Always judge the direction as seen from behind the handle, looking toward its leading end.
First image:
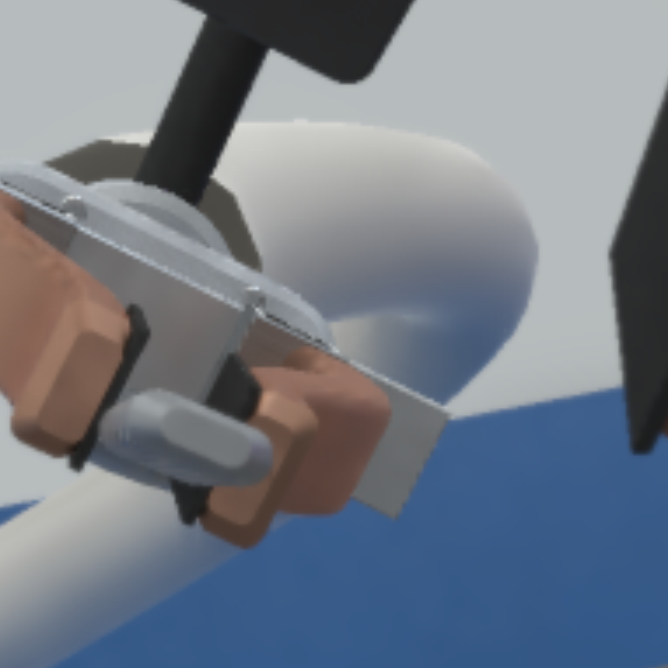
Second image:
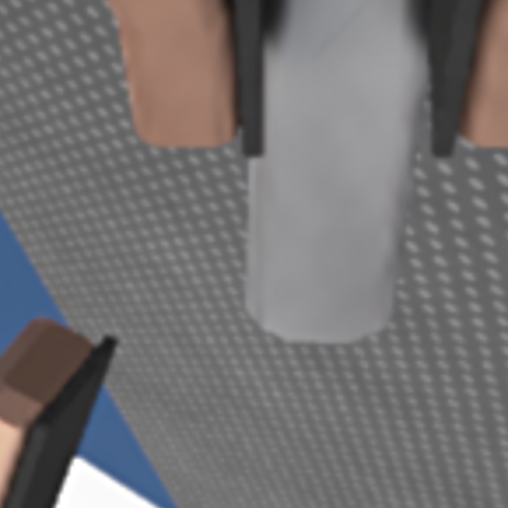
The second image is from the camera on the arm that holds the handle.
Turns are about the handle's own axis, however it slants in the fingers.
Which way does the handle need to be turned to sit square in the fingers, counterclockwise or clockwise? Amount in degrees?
Counterclockwise, 3 degrees
